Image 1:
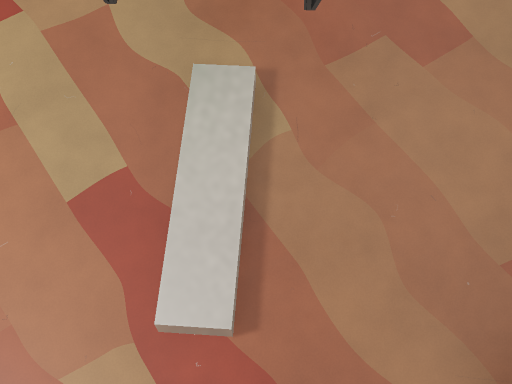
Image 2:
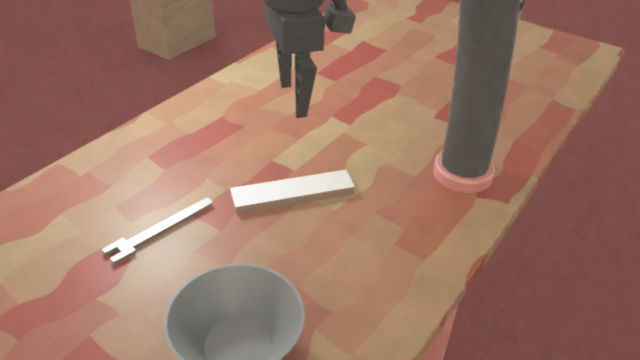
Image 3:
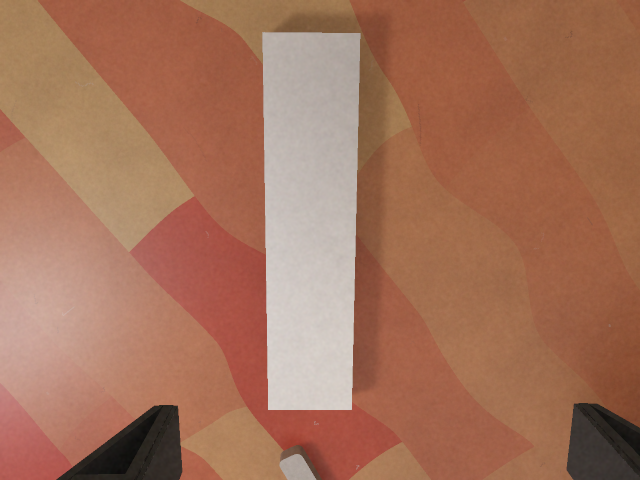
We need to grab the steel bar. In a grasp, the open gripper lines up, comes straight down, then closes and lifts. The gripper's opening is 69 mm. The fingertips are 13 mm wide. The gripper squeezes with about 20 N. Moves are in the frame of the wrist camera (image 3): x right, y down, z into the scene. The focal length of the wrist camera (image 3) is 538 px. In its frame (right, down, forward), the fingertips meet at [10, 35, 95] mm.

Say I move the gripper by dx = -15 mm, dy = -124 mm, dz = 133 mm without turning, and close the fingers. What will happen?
It swings in the fingers, since they grip too far from its center of mass.
